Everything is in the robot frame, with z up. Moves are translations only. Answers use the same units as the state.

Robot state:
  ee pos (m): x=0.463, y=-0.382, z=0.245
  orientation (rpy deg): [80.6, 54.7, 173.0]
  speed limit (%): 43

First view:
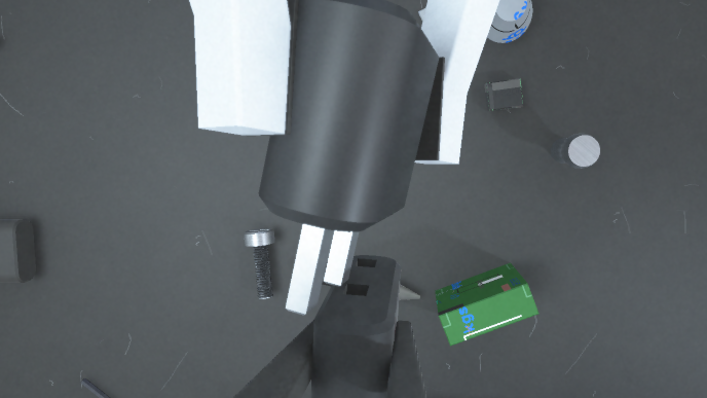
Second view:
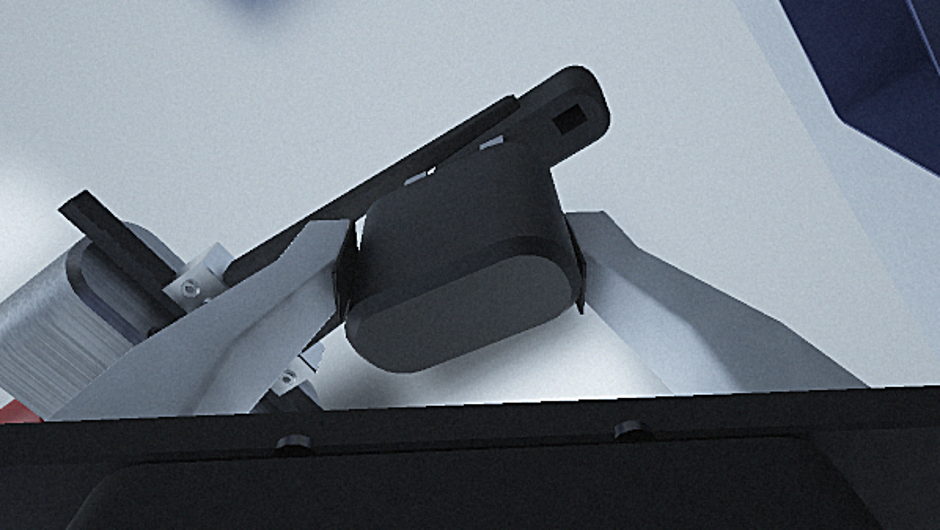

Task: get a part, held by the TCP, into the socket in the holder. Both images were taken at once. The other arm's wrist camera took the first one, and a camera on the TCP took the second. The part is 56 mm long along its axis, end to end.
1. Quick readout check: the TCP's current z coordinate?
0.245

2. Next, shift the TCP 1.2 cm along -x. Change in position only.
x=-0.012, y=0.000, z=0.000
